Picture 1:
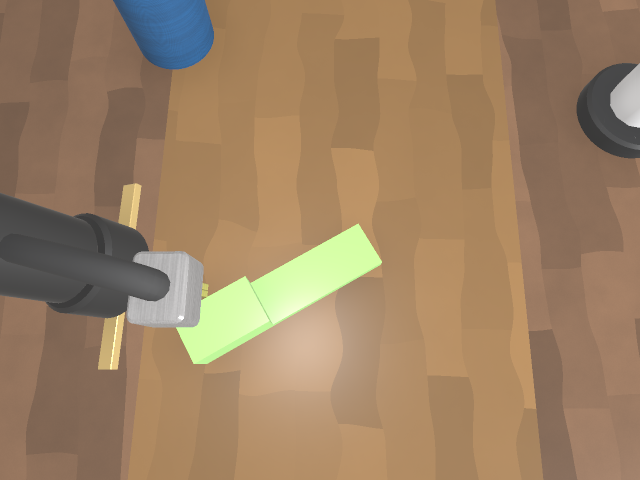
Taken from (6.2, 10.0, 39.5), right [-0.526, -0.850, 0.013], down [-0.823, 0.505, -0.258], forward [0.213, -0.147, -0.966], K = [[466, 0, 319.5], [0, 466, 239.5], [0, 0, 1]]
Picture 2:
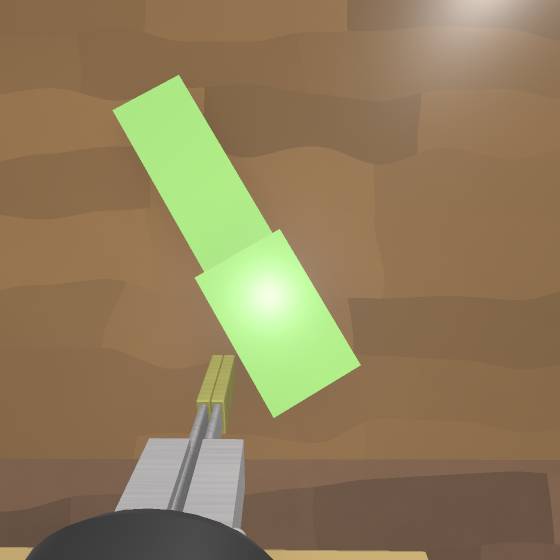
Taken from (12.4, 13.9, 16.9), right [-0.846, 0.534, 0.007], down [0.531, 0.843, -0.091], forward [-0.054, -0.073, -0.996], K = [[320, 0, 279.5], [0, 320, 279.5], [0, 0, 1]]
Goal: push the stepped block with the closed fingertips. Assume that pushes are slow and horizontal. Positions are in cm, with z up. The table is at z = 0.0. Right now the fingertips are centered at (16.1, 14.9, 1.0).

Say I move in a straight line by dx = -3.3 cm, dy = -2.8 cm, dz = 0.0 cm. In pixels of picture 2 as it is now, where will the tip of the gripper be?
(250, 284)

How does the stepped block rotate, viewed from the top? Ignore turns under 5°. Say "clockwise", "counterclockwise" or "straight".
counterclockwise

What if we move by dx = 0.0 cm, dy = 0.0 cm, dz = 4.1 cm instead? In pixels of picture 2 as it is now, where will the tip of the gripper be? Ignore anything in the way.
(205, 391)

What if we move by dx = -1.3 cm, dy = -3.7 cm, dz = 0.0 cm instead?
(207, 290)
